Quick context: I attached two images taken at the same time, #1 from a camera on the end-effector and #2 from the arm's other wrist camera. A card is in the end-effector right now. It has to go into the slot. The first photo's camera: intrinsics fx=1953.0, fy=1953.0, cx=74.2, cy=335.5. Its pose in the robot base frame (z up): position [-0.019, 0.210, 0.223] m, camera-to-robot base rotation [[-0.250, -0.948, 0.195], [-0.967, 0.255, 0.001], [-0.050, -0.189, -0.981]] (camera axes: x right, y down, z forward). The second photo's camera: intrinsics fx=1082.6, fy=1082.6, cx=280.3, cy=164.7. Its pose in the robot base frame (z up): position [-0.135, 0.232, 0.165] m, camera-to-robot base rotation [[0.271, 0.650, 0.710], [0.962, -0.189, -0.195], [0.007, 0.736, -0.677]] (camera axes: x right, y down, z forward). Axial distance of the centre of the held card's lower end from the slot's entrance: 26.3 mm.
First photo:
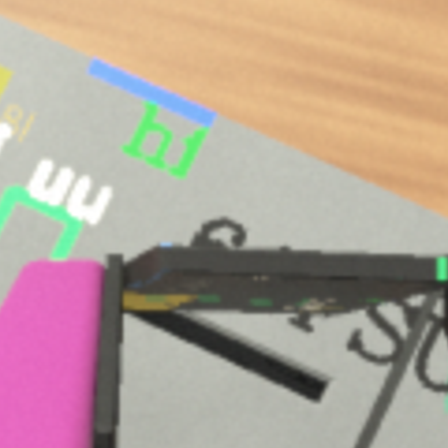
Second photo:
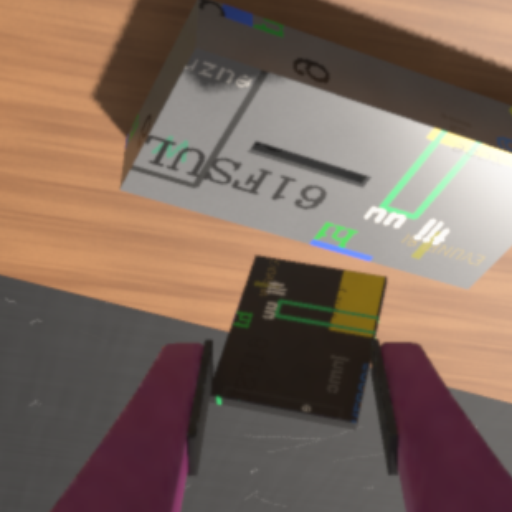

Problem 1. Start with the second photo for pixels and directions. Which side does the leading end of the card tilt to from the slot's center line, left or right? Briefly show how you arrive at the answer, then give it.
Leading end at (320, 268)
30 mm back along its center line: (283, 402)
If it were straight, that would be at (327, 418)
The difference has a component of 42.3 px left
At about 6.28 px/mm, that's 42.3 / 6.28 = 6.7 mm
Its tail end leans asin(6.7 / 30) = 13° that way, so its leading end points right
Answer: right
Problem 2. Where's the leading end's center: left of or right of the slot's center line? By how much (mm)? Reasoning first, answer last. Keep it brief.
Leading end at (320, 268), slot at (309, 164)
Gap along the axis ≈ 26.3 mm
Pushed straight in, it lands at (316, 161)
Its miss has a component of 6.7 px right
Scale that way ≈ 5.12 px/mm
Offset = 6.7 / 5.12 = 1.3 mm
Answer: 1.3 mm right
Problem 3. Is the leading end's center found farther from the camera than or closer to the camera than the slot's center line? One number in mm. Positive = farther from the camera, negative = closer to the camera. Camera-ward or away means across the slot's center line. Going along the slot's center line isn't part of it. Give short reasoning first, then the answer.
Leading end at (320, 268), slot at (309, 164)
Gap along the axis ≈ 26.3 mm
Pushed straight in, it lands at (316, 161)
Its miss has a component of 3.3 px closer to the camera
Scale that way ≈ 3.47 px/mm
Offset = 3.3 / 3.47 = 1.0 mm
Answer: -1.0
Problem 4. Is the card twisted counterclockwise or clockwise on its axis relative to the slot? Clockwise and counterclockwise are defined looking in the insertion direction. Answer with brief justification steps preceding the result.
Across its leading end, its midline runs from (255, 258) to (387, 279)
Matched to the slot, that would run from (261, 238) to (379, 298)
So it's rolled about 26° counterclockwise
Answer: counterclockwise
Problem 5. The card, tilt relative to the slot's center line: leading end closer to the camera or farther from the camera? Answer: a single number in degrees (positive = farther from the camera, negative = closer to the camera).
7
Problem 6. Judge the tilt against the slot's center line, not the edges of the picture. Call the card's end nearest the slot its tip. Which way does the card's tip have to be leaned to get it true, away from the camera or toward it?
Toward
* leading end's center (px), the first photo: (210, 300)
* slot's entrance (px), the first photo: (217, 343)
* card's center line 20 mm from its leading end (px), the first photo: (270, 279)
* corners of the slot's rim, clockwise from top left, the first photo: (118, 283), (329, 382), (319, 403), (108, 304)
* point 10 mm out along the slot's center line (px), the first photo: (220, 324)
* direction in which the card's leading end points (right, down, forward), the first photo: [-0.18, 0.07, 0.98]
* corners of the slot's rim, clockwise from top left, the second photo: (255, 142), (367, 177), (361, 185), (250, 150)
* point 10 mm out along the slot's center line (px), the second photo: (311, 203)
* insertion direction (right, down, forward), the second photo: [-0.01, -0.74, 0.68]
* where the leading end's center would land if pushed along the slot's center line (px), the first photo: (205, 352)
